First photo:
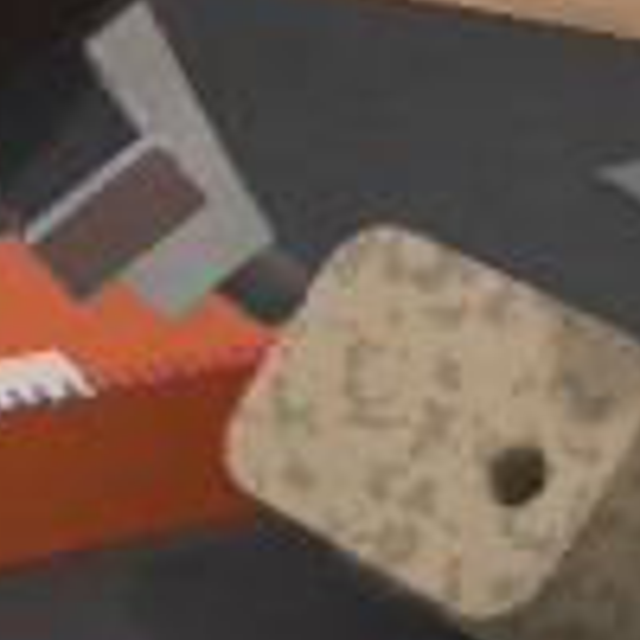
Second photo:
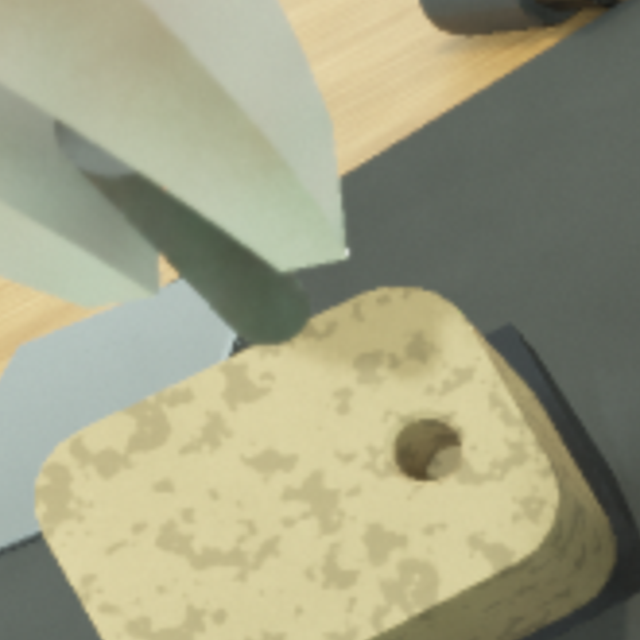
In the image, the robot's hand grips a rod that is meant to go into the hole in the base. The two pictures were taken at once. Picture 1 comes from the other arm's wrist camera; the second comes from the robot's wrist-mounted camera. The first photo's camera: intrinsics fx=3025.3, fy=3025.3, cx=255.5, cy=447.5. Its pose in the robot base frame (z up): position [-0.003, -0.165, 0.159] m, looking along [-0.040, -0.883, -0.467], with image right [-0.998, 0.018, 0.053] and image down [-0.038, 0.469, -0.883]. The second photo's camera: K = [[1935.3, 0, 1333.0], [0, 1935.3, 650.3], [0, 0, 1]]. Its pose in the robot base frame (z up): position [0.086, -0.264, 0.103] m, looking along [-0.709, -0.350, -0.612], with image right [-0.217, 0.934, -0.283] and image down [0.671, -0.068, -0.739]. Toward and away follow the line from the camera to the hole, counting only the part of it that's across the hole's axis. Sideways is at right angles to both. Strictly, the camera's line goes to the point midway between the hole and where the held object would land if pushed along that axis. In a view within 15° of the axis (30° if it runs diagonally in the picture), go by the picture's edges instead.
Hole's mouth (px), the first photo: x=514, y=472
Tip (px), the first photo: x=276, y=292
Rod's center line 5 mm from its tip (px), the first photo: x=246, y=270
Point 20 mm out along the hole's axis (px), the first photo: x=408, y=389
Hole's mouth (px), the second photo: x=425, y=448
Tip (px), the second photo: x=267, y=308
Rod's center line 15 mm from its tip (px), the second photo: x=202, y=232
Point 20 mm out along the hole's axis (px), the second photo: x=353, y=391
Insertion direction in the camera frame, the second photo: [-0.16, 0.14, 0.98]
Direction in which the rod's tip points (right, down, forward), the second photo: [-0.24, 0.16, 0.96]
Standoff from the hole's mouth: 42.8 mm
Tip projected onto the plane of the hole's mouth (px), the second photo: x=440, y=448
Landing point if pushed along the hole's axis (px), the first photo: x=520, y=483

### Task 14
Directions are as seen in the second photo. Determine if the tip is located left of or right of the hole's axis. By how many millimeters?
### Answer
Right, 1.3 mm

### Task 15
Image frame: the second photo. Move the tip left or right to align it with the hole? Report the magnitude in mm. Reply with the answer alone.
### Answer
Left, 1.3 mm

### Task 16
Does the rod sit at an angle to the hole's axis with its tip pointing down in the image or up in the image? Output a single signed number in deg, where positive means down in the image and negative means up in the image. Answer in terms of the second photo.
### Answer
1

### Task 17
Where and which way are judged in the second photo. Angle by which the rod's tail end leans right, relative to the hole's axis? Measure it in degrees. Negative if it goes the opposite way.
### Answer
5

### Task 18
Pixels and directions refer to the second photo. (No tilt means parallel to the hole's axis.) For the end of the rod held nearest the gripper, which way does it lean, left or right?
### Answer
right
